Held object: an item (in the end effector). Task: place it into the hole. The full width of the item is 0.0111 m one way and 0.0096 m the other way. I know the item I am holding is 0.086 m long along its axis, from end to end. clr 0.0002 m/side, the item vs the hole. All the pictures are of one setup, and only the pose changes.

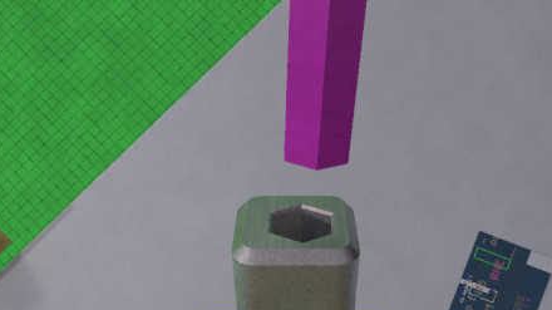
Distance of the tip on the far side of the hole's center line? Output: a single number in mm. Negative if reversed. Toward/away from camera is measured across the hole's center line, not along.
0.1

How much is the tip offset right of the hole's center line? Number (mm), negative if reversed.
1.9
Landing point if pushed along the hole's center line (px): [313, 222]

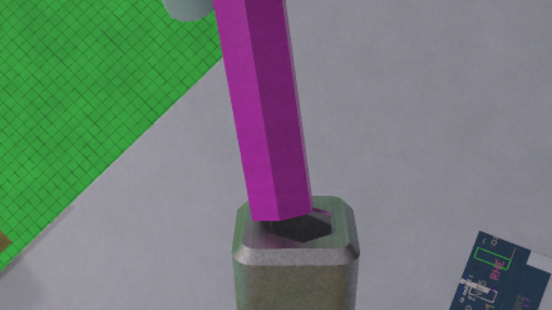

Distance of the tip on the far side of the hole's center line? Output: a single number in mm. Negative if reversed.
0.1

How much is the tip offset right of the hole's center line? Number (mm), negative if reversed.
-3.1
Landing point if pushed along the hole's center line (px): [283, 222]

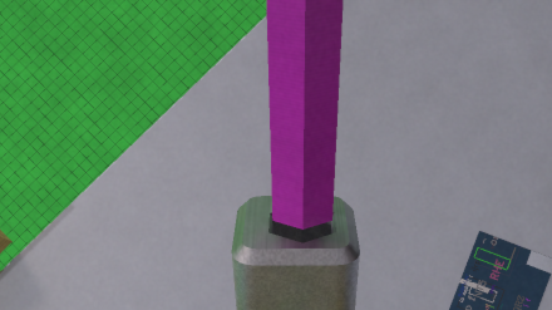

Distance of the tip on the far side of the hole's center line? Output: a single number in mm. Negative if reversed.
0.0

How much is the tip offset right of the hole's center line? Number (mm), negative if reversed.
0.0
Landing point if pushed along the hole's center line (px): [302, 222]

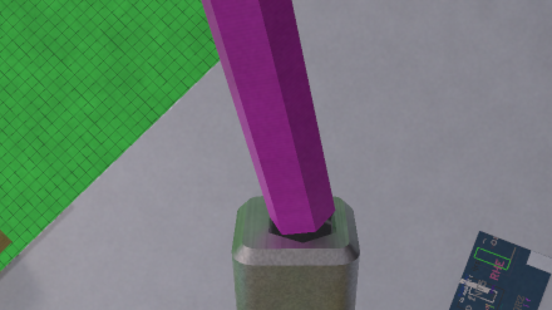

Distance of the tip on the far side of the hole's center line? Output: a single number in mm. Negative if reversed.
0.1

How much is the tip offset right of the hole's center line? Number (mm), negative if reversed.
0.0
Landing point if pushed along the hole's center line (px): [302, 222]

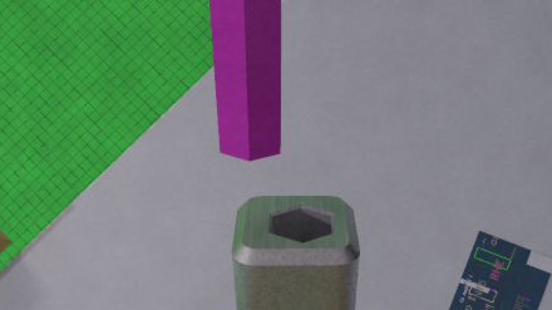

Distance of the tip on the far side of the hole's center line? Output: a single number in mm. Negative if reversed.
6.6

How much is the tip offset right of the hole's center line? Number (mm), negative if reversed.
-8.1
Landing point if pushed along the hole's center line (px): [254, 204]

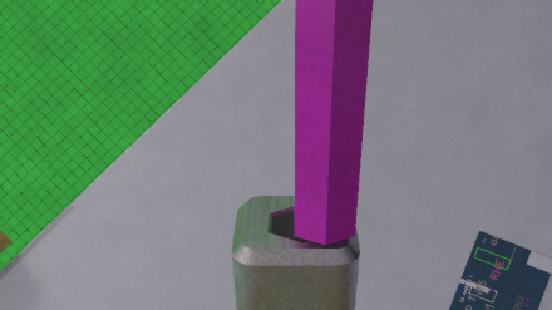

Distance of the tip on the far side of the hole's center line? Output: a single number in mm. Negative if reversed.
-2.3

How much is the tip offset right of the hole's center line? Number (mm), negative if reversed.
3.6
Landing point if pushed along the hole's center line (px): [323, 230]

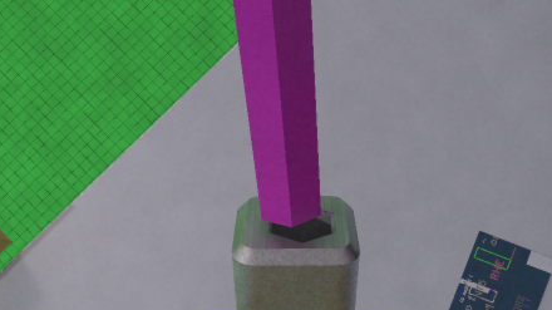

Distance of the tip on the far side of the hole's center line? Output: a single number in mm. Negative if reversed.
0.5

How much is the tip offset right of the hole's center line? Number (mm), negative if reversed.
-1.9
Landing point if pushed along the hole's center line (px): [290, 220]

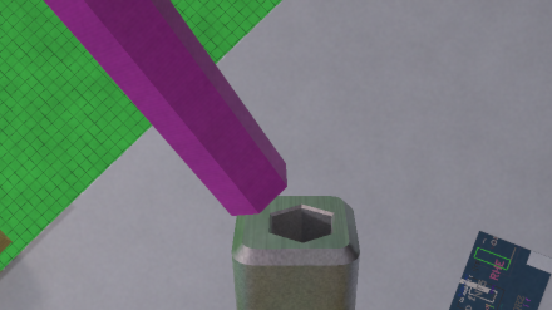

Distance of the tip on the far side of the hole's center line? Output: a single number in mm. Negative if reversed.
-6.5

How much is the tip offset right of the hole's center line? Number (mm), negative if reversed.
-6.7
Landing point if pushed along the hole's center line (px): [261, 244]
